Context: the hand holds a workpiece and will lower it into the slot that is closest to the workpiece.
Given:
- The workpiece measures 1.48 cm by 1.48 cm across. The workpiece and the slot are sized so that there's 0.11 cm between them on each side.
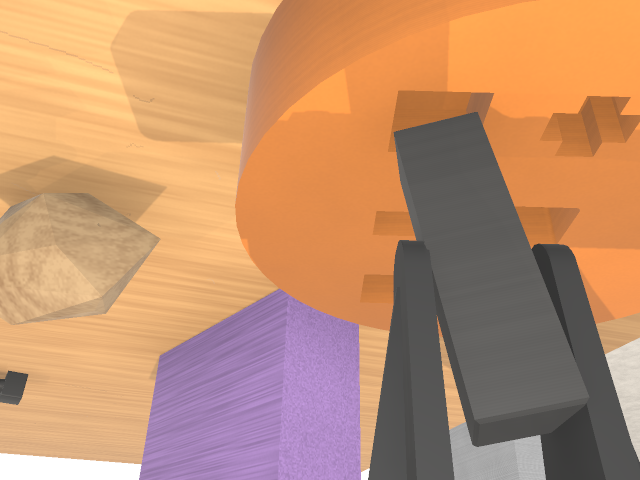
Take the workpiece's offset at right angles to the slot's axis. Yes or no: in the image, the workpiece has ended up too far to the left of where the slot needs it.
Yes

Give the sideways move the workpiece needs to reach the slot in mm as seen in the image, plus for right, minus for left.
+0.7 mm

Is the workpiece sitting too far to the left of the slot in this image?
Yes

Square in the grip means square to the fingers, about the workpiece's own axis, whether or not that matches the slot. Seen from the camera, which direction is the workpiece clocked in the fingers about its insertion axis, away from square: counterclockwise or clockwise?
counterclockwise

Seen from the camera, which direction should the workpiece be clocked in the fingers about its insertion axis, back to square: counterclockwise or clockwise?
clockwise

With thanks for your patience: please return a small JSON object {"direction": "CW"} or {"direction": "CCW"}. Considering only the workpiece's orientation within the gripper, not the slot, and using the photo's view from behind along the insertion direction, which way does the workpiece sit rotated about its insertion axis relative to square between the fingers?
{"direction": "CCW"}

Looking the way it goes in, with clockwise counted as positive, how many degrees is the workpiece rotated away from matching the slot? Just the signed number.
-12

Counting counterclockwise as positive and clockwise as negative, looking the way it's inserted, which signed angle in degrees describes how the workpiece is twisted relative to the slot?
12°

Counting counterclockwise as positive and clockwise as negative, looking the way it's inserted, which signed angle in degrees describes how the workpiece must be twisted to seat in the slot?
-12°

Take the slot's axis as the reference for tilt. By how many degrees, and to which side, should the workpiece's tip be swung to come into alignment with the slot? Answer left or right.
10 degrees, right

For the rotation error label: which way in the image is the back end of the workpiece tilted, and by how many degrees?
Right, 10°

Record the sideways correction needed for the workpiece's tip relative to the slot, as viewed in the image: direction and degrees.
Right, 10°
